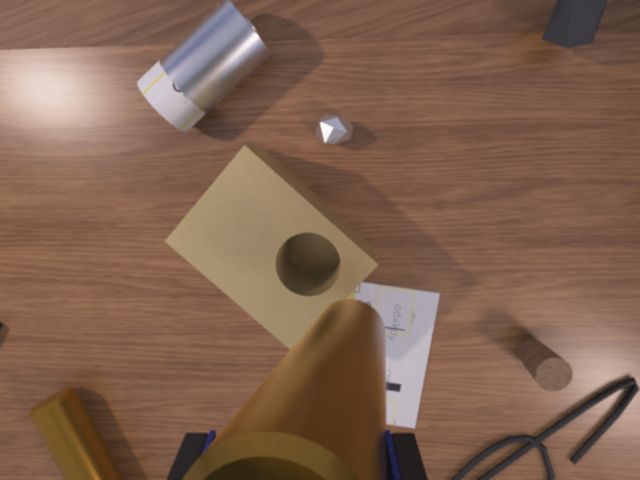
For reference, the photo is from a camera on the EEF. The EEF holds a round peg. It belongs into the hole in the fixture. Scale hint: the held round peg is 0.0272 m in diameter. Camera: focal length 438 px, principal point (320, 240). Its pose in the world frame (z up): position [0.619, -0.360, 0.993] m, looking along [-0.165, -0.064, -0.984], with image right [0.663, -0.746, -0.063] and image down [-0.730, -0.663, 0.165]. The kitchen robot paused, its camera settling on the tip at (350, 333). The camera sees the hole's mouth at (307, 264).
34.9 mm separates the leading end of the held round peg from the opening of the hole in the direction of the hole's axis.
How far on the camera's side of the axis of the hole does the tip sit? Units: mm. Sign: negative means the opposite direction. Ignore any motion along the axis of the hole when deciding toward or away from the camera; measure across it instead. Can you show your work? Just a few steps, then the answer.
Tip at (350, 333), hole at (307, 264)
Gap along the axis ≈ 34.9 mm
Pushed straight in, it lands at (350, 305)
Its miss has a component of 32.9 px away from the camera
Scale that way ≈ 2.08 px/mm
Offset = 32.9 / 2.08 = 15.8 mm
=> -15.8

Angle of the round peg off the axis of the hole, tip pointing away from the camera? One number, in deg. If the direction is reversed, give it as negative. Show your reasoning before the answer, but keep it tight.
Tip at (350, 333)
50 mm back along its center line: (336, 371)
If it were straight, that would be at (351, 400)
The difference has a component of 24.3 px toward the camera
At about 3.36 px/mm, that's 24.3 / 3.36 = 7.2 mm
Its tail end leans asin(7.2 / 50) = 8° that way, so its tip points away from the camera
=> 8

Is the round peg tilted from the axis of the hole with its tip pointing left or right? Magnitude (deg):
6 degrees right

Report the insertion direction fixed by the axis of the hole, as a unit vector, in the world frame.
[0.00, 0.00, -1.00]

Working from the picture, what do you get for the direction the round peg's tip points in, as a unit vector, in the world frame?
[-0.06, -0.17, -0.98]

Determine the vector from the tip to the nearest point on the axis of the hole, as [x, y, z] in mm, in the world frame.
[1.1, 27.4, 0.0]

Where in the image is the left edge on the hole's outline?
(275, 259)

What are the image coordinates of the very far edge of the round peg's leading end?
(345, 362)

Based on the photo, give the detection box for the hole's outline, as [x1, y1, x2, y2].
[275, 232, 340, 296]

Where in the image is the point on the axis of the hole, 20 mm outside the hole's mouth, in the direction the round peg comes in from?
(303, 275)

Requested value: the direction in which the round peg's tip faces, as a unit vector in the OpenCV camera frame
[0.15, 0.00, 0.99]

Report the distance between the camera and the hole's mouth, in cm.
20.3 cm
